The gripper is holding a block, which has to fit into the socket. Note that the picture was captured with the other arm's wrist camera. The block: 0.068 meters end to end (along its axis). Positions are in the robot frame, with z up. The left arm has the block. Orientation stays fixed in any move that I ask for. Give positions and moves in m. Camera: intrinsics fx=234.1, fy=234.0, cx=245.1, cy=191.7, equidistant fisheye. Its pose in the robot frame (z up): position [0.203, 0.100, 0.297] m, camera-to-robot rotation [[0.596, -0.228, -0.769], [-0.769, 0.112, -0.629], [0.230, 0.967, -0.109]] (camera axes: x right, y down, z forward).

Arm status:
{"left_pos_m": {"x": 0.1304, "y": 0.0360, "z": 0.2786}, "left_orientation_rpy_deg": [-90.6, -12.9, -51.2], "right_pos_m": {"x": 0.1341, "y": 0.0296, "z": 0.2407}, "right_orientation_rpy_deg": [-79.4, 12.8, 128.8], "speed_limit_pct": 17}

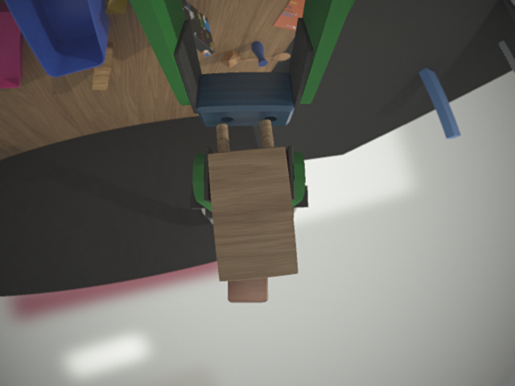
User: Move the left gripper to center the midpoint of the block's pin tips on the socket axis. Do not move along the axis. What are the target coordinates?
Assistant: {"x": 0.1318, "y": 0.0342, "z": 0.2791}

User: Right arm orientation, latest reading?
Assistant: [-79.4, 12.8, 128.8]

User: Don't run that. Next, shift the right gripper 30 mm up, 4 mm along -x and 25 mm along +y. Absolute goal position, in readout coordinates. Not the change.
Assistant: {"x": 0.1301, "y": 0.0546, "z": 0.2707}
